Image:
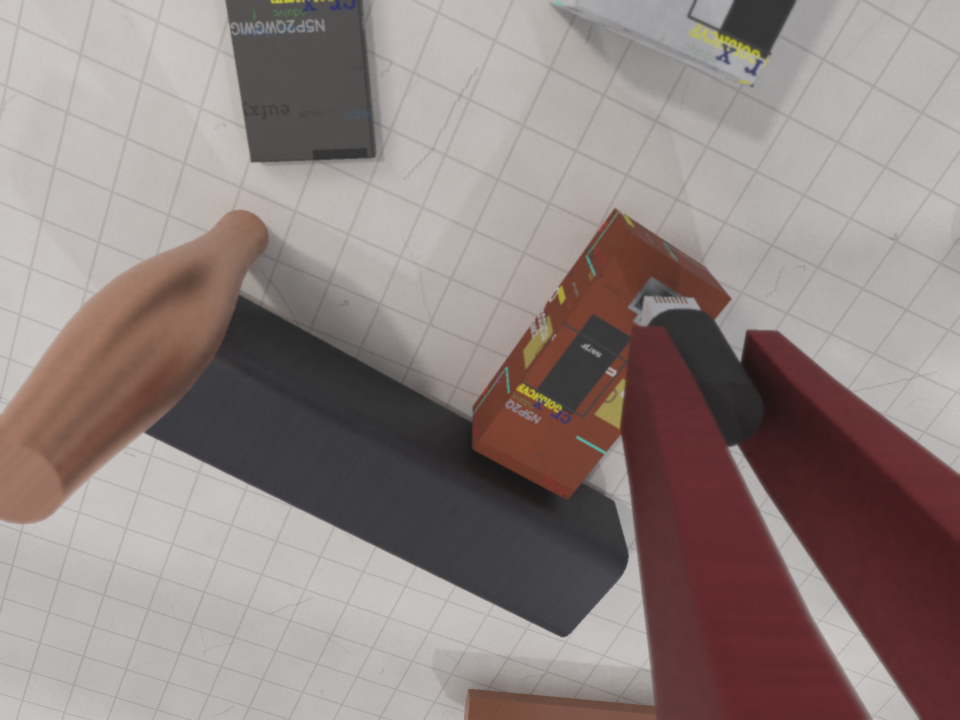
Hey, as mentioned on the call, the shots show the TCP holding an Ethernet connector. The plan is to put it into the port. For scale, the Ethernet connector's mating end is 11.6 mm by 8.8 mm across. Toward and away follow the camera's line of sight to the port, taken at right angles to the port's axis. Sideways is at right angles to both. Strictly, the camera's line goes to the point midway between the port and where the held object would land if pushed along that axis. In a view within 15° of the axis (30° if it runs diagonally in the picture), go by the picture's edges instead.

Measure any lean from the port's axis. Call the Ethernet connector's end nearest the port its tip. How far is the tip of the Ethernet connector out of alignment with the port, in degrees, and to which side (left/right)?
2 degrees, right

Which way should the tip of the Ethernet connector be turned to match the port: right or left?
Left

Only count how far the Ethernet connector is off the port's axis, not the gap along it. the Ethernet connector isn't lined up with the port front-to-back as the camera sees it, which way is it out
forward, toward the camera

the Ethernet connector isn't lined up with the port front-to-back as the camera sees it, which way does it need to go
back, away from the camera

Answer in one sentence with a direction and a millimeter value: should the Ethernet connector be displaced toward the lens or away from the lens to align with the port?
It should be displaced 0.7 mm away from the lens.

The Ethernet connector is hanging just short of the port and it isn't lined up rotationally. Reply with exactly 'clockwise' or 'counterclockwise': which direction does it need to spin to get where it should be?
clockwise
